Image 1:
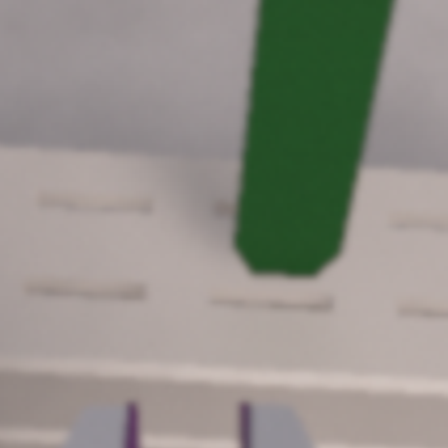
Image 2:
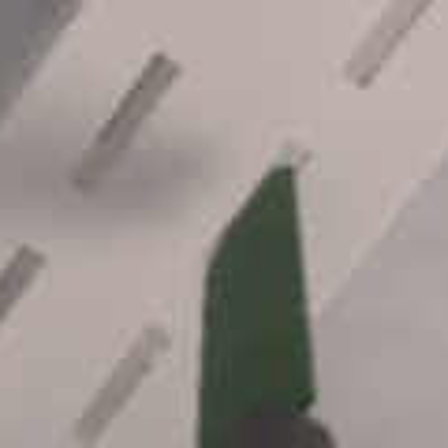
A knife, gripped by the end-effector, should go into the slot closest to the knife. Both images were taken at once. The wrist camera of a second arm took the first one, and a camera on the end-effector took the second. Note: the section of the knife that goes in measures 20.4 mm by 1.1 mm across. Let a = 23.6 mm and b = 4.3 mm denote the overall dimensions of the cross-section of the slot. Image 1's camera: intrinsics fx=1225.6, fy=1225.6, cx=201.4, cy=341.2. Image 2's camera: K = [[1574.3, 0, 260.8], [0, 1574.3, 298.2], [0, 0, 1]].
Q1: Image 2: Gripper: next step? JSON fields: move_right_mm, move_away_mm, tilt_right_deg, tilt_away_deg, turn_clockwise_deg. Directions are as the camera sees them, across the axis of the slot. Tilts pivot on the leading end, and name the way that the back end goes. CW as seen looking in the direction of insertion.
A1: {"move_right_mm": 0.8, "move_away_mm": 2.8, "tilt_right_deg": 0, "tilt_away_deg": 0, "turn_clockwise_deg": 0}
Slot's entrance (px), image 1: (271, 298)
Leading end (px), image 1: (283, 276)
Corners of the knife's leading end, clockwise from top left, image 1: (250, 273), (315, 277), (315, 279), (250, 275)
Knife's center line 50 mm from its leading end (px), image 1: (315, 71)
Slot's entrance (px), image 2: (253, 209)
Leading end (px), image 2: (248, 201)
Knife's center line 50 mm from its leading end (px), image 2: (251, 362)
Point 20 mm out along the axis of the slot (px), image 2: (255, 264)
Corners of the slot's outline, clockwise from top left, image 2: (289, 138), (313, 155), (219, 277), (195, 262)
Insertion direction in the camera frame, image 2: [-0.01, -0.42, 0.91]
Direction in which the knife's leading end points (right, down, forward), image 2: [-0.01, -0.42, 0.91]
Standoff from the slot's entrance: 4 mm
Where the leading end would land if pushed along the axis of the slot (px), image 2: (248, 191)
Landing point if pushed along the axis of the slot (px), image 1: (280, 290)

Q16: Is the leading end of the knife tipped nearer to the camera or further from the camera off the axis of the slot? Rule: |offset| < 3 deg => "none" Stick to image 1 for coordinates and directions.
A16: none

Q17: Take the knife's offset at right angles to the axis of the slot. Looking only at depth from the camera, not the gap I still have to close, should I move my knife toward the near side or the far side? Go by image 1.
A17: Toward the near side.
